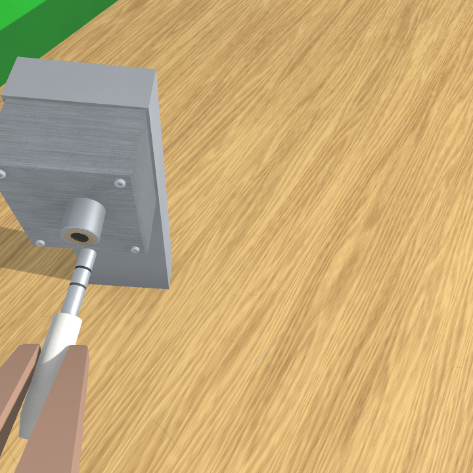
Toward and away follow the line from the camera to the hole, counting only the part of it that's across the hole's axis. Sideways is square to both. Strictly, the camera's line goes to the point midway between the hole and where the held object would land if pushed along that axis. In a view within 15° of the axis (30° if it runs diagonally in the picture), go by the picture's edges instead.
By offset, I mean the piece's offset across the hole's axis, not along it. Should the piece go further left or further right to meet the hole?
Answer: left

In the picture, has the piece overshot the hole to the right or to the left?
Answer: It has overshot to the right.

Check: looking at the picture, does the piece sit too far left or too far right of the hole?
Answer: Too far right

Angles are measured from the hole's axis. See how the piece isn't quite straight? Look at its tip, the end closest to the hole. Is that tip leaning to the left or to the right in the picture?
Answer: Right

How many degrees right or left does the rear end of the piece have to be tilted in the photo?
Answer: 4° right.

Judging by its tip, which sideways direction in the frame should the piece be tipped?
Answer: Left

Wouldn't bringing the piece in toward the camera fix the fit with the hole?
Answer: Yes
